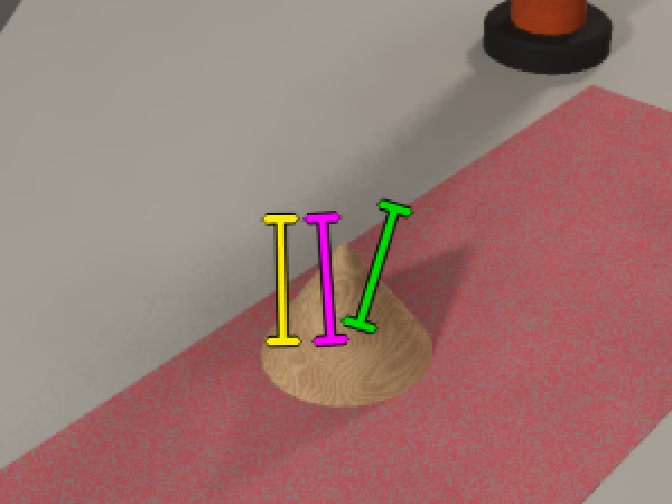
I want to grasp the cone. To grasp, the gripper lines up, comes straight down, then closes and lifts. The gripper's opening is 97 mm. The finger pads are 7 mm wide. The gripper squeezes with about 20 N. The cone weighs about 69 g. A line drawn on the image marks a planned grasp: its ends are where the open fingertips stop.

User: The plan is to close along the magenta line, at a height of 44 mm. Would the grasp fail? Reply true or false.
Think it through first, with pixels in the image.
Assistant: Open fingertips: (322, 218) and (330, 340)
Way in: clear.
The fingers overlap it by 12 mm from their tips.
They meet a corner or a slope.
That's too steep for friction to hold.
Answer: true
